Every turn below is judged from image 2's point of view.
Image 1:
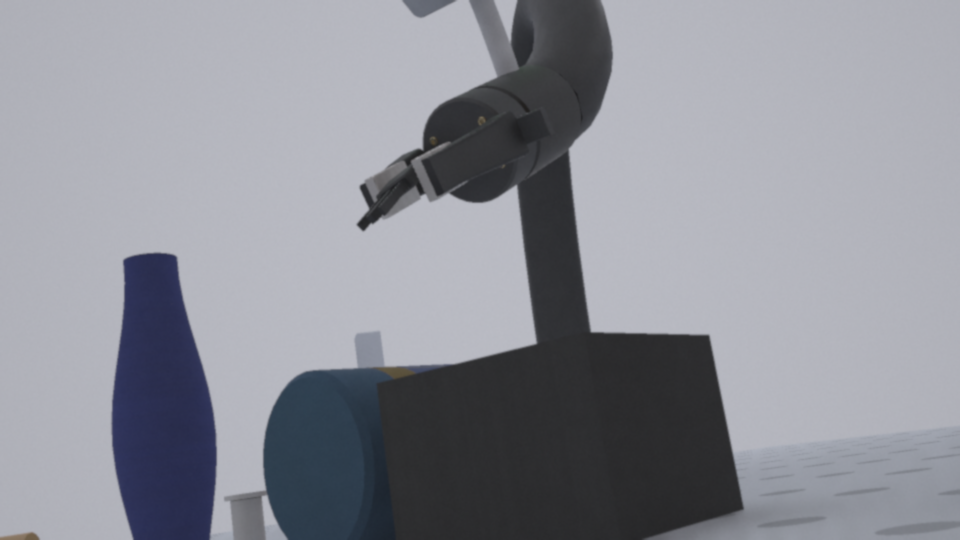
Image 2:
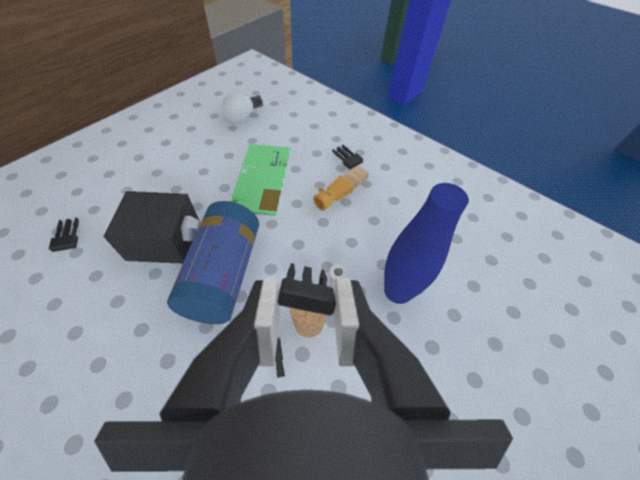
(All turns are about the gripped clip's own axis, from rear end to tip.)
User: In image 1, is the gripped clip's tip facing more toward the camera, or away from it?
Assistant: toward
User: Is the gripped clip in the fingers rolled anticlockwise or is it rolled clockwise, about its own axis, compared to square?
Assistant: clockwise
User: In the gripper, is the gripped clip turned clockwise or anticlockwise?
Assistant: clockwise
